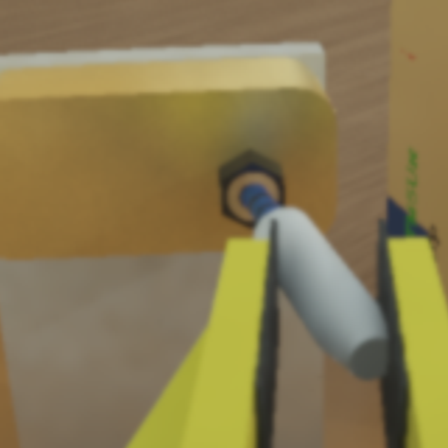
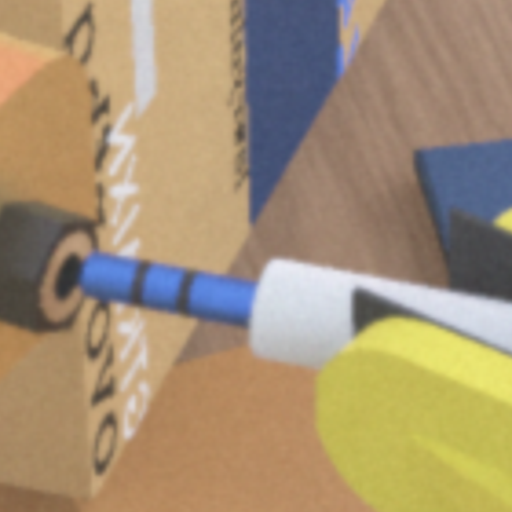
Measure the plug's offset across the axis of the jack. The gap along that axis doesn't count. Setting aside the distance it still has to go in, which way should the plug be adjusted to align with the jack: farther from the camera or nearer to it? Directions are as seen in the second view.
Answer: Farther
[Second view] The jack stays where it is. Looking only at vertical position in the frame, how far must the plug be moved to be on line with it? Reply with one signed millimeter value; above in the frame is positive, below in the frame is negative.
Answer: -0.7 mm
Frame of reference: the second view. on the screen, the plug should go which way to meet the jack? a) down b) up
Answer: a
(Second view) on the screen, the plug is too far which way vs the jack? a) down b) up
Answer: b
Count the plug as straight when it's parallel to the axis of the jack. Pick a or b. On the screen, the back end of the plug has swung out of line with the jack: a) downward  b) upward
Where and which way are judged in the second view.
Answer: b
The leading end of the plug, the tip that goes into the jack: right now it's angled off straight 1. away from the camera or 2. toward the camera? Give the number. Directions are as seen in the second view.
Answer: 2
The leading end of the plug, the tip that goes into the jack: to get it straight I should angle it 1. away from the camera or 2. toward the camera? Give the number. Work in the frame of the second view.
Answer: 1
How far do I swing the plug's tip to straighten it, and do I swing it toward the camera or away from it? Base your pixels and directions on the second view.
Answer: 8°, away from the camera
